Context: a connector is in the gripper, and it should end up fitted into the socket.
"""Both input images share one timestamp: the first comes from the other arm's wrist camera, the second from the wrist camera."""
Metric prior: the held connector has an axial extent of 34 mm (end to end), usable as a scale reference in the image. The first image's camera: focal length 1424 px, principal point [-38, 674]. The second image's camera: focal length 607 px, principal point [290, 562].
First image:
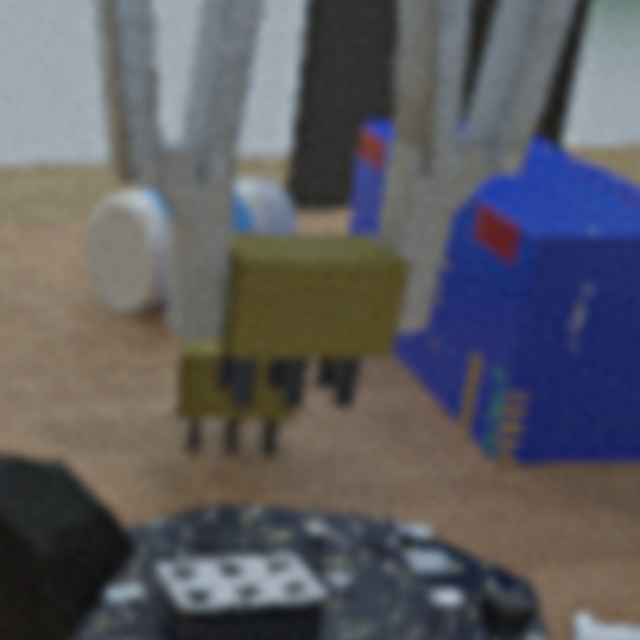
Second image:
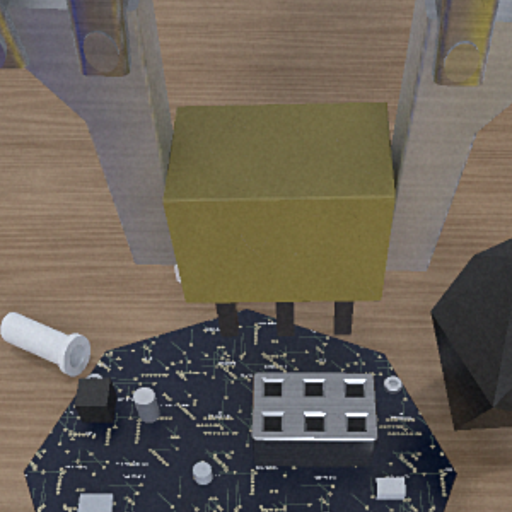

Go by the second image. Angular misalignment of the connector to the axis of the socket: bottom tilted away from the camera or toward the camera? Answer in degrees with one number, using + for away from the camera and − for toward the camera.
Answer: -1
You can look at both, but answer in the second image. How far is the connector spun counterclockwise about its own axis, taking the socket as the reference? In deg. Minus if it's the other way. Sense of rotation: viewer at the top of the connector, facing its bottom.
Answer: -1
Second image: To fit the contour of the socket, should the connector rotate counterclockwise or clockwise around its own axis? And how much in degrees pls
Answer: Counterclockwise, 1 degree
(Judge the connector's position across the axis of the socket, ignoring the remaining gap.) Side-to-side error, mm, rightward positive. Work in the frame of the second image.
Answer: -8.2 mm
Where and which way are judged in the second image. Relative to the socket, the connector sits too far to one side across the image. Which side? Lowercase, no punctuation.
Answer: left
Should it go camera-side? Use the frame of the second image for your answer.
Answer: No.
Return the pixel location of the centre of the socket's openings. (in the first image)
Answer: [240, 579]
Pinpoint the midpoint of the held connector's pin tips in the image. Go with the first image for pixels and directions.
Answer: [283, 396]
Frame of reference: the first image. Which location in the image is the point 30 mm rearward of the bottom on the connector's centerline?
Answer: [305, 264]
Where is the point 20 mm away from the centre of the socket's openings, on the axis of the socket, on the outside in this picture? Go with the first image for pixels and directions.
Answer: [248, 502]
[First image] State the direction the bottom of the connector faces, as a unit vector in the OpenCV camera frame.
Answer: [-0.05, 0.86, 0.51]
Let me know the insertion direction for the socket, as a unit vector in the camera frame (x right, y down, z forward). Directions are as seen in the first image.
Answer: [0.00, 0.87, 0.50]
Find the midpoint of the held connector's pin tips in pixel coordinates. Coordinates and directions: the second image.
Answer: [286, 308]
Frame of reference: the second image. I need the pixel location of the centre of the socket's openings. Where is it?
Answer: [314, 404]
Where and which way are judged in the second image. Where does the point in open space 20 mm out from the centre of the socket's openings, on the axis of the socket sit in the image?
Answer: [318, 355]
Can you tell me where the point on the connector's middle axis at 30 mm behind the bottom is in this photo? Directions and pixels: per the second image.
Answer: [280, 171]
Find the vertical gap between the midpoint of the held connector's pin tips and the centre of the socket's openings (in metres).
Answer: 0.0426 m
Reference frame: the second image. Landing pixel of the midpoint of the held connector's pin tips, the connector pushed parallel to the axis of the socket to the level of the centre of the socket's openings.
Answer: [284, 426]
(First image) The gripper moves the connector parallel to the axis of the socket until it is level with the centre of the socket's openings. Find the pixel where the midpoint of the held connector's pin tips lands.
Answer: [264, 564]
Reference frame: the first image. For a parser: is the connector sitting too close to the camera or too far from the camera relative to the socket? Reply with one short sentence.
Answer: It is too far from the camera.
